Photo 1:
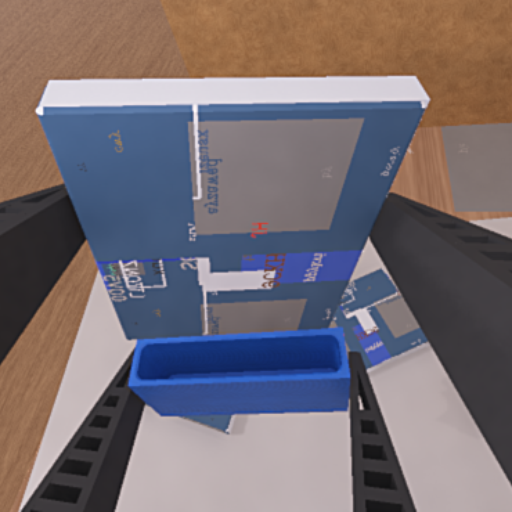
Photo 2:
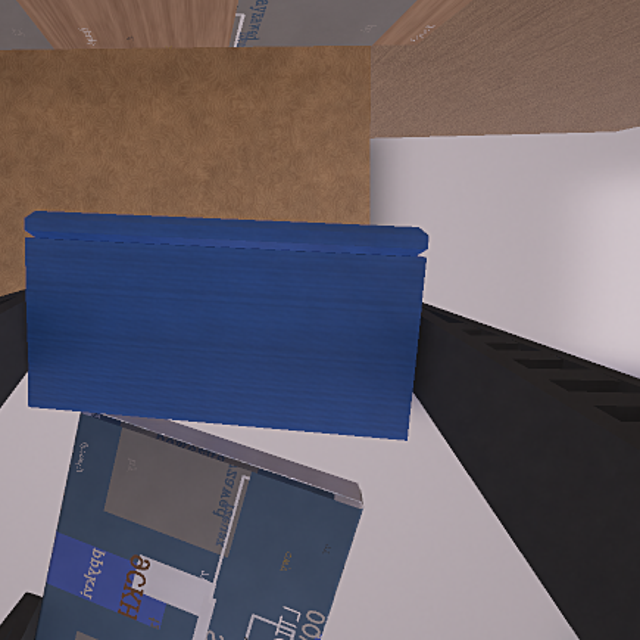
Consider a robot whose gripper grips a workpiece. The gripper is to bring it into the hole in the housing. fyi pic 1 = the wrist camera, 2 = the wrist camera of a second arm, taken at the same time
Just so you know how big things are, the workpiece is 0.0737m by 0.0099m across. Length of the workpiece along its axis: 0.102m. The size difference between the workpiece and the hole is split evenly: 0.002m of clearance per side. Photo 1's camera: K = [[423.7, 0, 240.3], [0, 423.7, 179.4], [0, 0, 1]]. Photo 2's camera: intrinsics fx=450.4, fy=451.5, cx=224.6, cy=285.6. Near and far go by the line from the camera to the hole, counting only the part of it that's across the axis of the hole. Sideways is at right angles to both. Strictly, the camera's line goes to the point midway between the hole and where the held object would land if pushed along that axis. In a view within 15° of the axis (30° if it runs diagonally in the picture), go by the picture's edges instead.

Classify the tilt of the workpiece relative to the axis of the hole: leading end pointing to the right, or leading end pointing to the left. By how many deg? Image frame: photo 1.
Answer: 10° left
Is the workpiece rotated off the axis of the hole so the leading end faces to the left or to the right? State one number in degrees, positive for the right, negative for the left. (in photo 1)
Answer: -10
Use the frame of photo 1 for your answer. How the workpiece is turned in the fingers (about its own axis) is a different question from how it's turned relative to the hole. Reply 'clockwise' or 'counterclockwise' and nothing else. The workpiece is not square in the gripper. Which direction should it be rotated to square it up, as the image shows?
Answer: clockwise
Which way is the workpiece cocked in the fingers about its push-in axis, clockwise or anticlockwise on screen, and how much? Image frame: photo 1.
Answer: anticlockwise, 5°
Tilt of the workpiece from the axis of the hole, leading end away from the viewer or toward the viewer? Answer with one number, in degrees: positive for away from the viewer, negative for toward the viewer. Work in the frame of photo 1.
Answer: 5
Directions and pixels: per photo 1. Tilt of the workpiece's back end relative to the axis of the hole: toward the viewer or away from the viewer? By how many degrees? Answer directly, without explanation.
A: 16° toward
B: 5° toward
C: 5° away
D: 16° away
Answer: B
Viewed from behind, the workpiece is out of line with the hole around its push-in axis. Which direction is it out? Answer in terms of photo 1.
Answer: Counterclockwise
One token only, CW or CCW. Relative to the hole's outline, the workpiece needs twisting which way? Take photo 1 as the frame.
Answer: CW
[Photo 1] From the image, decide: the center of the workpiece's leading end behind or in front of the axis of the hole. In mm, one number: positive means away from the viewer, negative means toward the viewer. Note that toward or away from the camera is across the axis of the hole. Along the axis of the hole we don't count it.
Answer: 7.0
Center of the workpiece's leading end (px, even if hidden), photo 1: (228, 322)
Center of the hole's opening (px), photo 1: (236, 356)
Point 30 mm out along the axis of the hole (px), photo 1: (220, 321)
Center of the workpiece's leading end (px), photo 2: (219, 444)
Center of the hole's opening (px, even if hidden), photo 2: (215, 406)
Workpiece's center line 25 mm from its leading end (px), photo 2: (196, 530)
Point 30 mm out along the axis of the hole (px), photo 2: (210, 523)
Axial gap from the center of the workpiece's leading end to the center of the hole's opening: 13.4 mm
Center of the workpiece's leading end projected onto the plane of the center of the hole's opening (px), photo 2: (221, 394)
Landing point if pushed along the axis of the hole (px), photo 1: (235, 337)
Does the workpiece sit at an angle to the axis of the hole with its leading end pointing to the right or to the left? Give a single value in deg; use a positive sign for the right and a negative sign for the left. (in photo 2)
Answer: 11
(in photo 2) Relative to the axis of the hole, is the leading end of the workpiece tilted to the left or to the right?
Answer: Right
